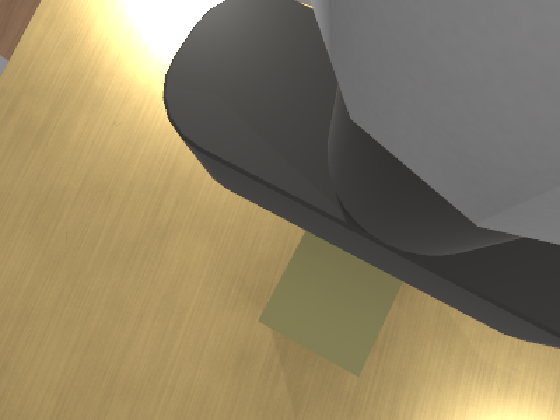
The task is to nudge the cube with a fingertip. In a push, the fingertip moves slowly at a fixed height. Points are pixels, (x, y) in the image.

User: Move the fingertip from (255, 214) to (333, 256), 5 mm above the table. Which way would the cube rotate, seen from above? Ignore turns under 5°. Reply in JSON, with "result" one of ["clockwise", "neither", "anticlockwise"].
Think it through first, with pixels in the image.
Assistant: In the image, it goes mostly right.
The center of mass is at (329, 296).
The push's line passes above the center of mass.
Pushing right, above the center of mass, turns it clockwise.
Answer: {"result": "clockwise"}
